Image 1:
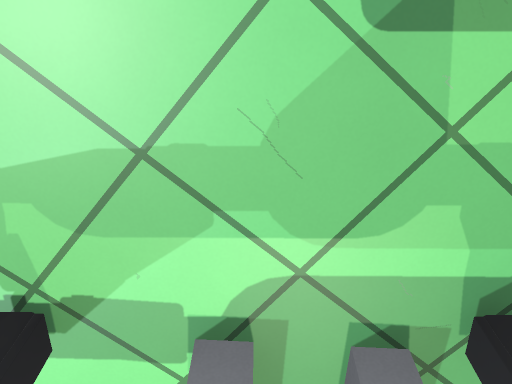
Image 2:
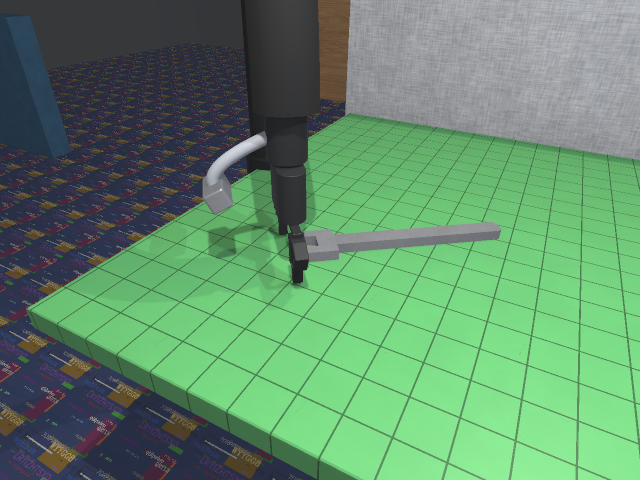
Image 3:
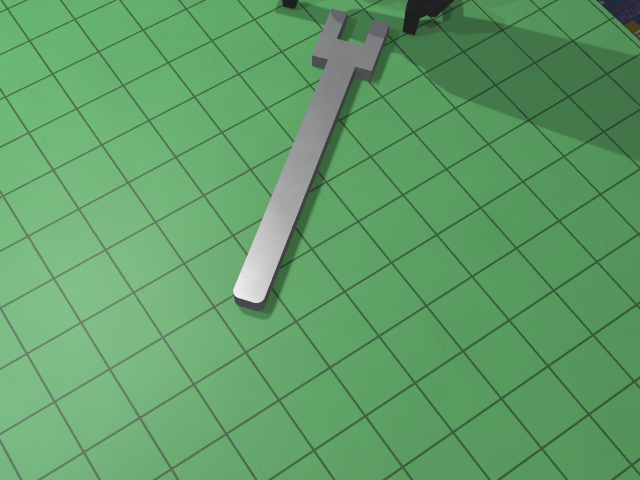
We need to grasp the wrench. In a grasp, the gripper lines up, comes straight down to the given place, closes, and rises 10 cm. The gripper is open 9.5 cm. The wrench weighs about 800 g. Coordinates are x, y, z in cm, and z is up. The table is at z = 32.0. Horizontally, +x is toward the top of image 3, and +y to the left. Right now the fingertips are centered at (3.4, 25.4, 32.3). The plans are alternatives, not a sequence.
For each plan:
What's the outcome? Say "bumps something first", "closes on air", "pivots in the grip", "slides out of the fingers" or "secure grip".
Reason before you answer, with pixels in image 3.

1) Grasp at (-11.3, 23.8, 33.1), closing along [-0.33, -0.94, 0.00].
Open fingertips: (315, 136) and (432, 171)
Their height above the table: 1.1 cm
Way in: a finger hits the wrench at (317, 130).
Answer: bumps something first

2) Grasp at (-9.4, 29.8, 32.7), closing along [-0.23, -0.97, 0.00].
Open fingertips: (239, 123) and (355, 147)
Their height above the table: 0.7 cm
Way in: clear.
The fingers overlap it by 0.7 cm from their tips.
Width at the pads: 2.3 cm
Once gripped, the pads press on it head-on.
Weight: about 800 g
Center of mass: (313, 137), 0.1 cm horizontally from the middle of where it's gripped
The pads can hold that.
Answer: secure grip

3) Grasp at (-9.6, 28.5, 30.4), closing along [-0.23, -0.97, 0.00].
Open fingertips: (256, 143) and (370, 166)
Their height above the table: -1.6 cm
Way in: a finger hits the table at (372, 161).
Answer: bumps something first

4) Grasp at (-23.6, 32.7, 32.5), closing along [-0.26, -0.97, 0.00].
Open fingertips: (191, 282) and (317, 314)
Their height above the table: 0.5 cm
Way in: clear.
The fingers overlap it by 0.8 cm from their tips.
Width at the pads: 2.3 cm
Once gripped, the pads press on it head-on.
Weight: about 800 g
Center of mass: (313, 137), 14.7 cm horizontally from the middle of where it's gripped
That's more twist than the pads can resist.
Answer: pivots in the grip

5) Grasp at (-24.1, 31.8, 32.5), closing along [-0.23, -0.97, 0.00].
Open fingertips: (202, 291) and (330, 319)
Their height above the table: 0.5 cm
Way in: clear.
The fingers overlap it by 0.9 cm from their tips.
Width at the pads: 2.2 cm
Once gripped, the pads press on it head-on.
Weight: about 800 g
Center of mass: (313, 137), 15.0 cm horizontally from the middle of where it's gripped
That's more twist than the pads can resist.
Answer: pivots in the grip

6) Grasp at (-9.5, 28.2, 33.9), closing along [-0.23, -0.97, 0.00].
Open fingertips: (258, 116) and (376, 140)
Their height above the table: 1.9 cm
Way in: clear.
Between the pads: nothing. They close 0.5 cm short of it.
Answer: closes on air
